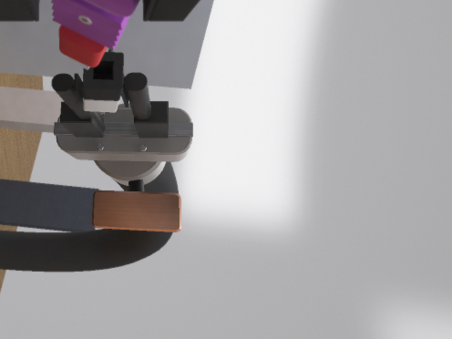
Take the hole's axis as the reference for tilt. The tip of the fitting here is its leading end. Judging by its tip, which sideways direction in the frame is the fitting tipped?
Left
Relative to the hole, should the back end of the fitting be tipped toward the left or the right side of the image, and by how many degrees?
Toward the left side, 4 degrees
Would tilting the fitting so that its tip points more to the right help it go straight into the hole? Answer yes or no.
yes
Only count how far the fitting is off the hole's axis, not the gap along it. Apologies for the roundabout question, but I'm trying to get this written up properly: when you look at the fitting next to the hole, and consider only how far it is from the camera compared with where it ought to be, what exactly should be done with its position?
Move it farther from the camera
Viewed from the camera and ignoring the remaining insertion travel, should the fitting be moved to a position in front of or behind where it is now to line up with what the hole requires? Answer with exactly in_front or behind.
behind
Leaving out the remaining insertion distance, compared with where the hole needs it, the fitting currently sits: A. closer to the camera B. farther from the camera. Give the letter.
A
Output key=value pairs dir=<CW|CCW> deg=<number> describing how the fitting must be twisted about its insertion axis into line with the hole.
dir=CCW deg=23
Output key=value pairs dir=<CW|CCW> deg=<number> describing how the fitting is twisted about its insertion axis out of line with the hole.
dir=CW deg=23
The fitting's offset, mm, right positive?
-9 mm
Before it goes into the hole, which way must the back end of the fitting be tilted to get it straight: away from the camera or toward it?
The back end must be tilted 4° away from the camera.
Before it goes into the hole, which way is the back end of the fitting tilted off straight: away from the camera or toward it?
The back end is tilted 4° toward the camera.
